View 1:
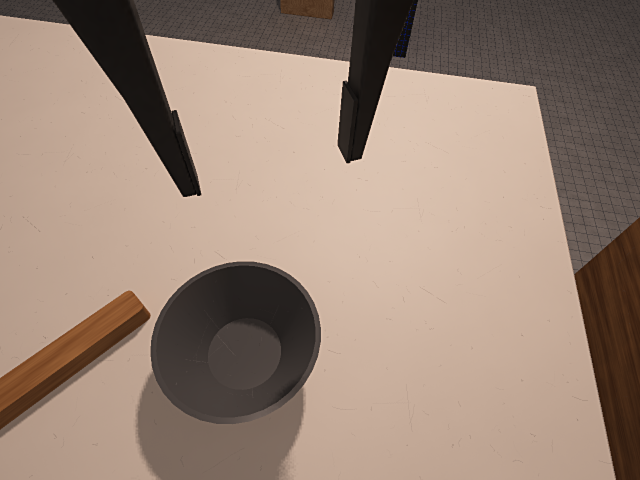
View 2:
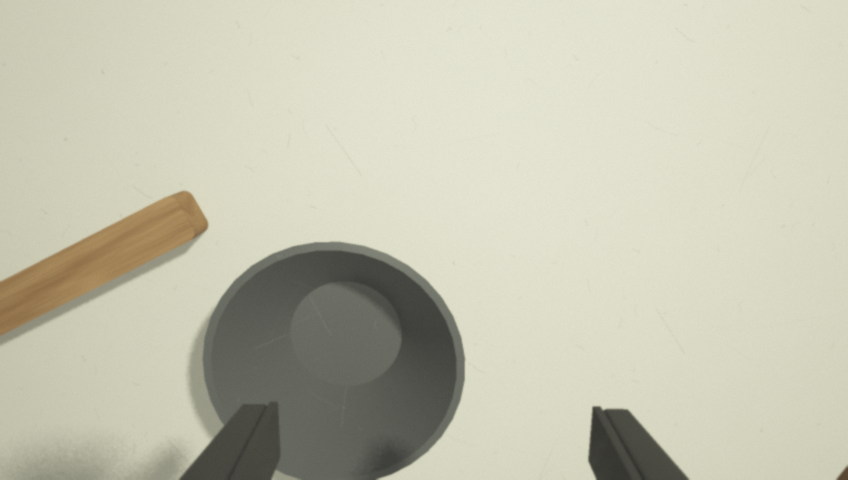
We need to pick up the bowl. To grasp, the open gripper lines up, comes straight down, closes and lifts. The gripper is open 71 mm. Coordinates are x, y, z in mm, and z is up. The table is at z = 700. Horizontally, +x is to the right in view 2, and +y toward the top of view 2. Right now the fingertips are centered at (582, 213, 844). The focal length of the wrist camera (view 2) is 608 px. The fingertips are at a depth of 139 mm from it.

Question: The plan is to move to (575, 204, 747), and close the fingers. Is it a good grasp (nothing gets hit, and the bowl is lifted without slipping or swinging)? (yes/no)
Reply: no

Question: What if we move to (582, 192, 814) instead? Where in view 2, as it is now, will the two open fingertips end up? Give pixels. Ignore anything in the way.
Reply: (308, 439) and (558, 442)

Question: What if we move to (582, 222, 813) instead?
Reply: (304, 339) and (562, 343)

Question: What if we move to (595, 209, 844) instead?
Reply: (335, 445) and (642, 449)

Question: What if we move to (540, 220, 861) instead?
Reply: (45, 439) and (401, 444)

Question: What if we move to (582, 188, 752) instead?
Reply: (339, 361) and (523, 364)

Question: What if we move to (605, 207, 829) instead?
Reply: (384, 419) and (663, 423)

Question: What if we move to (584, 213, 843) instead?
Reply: (289, 427) and (597, 431)
